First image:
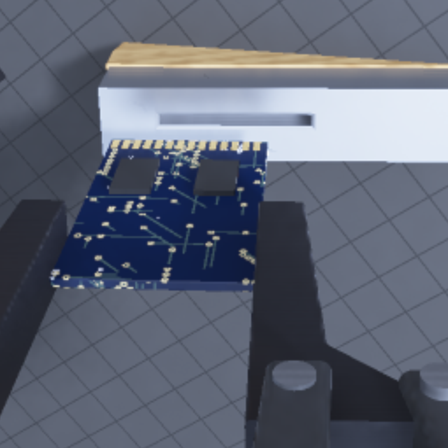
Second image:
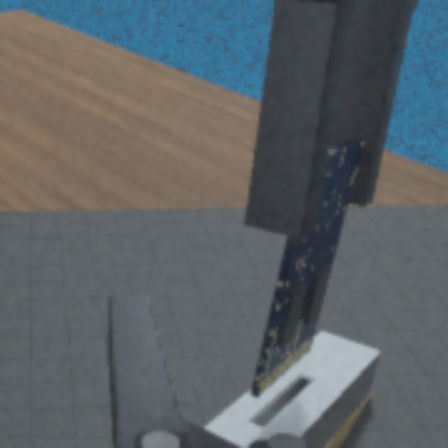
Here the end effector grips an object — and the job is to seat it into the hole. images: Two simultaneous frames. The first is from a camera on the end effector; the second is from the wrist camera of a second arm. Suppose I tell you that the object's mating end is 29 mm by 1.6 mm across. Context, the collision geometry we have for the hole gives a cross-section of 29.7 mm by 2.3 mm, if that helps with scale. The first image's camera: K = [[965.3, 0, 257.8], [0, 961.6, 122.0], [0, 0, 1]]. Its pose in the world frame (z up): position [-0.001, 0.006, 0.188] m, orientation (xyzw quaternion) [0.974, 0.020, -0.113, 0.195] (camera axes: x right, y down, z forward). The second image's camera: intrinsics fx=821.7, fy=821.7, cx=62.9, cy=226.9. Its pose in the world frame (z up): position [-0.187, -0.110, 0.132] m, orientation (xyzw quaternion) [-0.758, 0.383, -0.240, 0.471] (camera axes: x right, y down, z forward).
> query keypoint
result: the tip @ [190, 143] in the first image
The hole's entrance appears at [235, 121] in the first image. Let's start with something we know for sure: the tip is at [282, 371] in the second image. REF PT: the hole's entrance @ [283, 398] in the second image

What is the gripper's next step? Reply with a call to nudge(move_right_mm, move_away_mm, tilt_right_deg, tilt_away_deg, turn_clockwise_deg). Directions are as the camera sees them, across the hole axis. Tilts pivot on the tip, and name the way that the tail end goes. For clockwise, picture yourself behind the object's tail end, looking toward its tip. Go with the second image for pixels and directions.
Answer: nudge(1.5, 7.8, -1, 2, 0)
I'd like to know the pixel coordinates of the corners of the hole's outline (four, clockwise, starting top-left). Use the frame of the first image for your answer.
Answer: [158, 115], [311, 116], [311, 127], [158, 126]
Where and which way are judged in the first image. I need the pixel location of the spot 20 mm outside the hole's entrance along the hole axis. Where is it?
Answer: [229, 165]
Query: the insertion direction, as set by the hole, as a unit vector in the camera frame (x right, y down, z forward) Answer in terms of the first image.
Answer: [0.03, -0.38, 0.92]
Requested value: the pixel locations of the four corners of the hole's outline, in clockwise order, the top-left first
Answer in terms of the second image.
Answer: [251, 421], [302, 375], [312, 378], [262, 425]
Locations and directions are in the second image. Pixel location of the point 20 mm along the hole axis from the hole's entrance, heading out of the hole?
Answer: [303, 312]
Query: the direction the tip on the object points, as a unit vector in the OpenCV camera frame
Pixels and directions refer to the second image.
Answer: [-0.13, 0.94, 0.32]
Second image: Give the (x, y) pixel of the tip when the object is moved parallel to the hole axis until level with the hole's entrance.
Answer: [273, 412]
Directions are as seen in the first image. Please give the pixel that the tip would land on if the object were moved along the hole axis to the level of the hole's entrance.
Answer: [194, 124]
